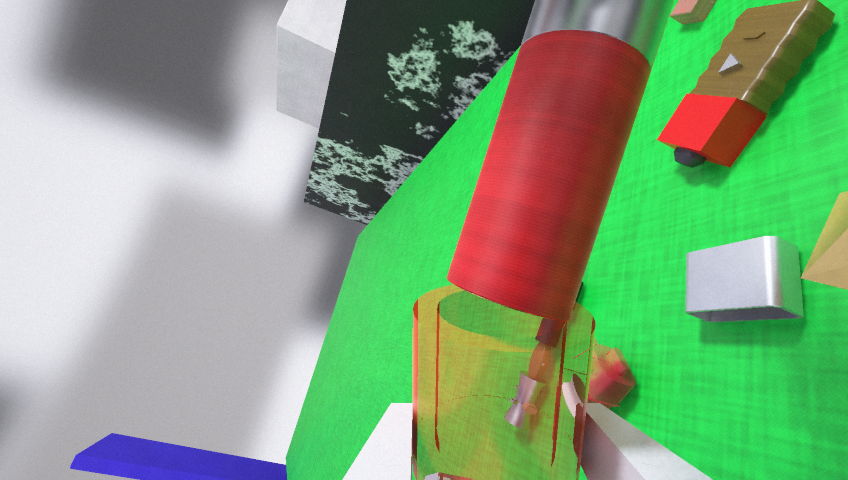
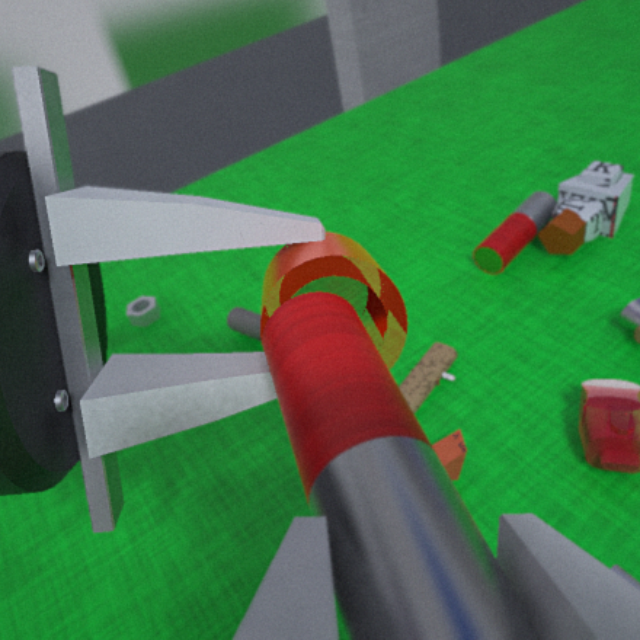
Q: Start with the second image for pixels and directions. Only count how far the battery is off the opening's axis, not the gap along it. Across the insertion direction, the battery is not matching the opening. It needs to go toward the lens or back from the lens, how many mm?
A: Back from the lens, 1.5 mm.
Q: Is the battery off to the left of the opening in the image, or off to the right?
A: It's off to the left.
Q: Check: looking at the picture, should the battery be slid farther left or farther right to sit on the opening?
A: Farther right
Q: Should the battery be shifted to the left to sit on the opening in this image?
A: No
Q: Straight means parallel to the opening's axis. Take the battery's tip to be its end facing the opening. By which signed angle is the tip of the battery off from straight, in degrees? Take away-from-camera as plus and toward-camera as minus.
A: -19°
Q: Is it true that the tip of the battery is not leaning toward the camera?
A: No
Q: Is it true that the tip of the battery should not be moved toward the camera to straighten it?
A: Yes
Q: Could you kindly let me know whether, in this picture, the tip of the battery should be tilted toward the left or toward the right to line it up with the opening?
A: The tip should be tilted toward the right.
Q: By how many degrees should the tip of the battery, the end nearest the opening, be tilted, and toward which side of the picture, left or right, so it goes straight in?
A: 6° to the right
